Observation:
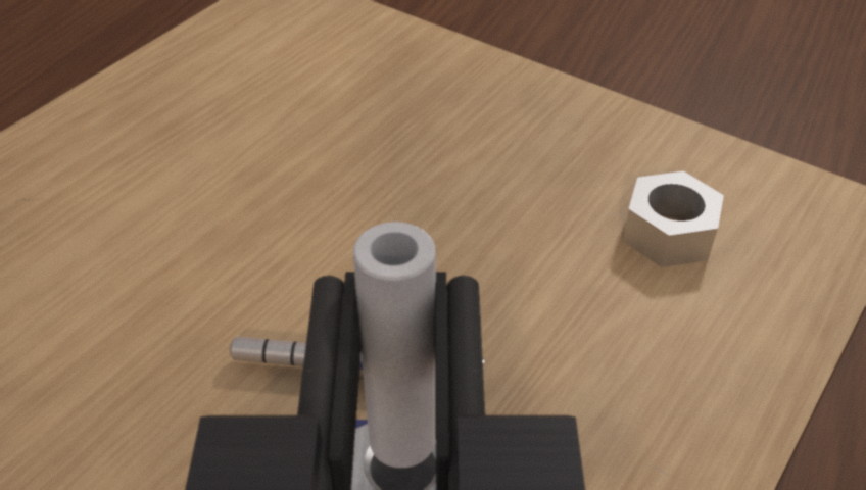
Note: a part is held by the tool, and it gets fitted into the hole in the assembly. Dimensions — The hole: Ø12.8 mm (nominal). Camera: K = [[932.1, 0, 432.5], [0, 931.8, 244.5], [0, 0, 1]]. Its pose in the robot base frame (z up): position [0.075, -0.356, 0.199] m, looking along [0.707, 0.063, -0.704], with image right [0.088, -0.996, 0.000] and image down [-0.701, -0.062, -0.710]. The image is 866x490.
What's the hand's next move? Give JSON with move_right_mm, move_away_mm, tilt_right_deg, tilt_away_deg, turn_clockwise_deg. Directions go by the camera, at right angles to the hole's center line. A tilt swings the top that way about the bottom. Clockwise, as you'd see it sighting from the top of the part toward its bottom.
{"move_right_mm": 0.0, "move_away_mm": 0.0, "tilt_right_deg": 0, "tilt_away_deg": 0, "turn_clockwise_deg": 0}
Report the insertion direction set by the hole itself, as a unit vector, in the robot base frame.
[0.00, 0.00, -1.00]
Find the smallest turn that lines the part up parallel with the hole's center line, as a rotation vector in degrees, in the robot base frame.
[0, 0, 0]
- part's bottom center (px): (402, 439)
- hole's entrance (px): (402, 463)
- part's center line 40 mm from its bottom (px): (396, 293)
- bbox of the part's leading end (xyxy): [369, 412, 434, 467]
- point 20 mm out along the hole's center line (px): (400, 401)
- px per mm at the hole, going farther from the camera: 4.5
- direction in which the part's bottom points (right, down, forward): [0.00, 0.71, 0.70]
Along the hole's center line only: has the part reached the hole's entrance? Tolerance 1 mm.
no
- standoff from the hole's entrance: 8 mm
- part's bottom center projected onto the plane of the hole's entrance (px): (403, 462)
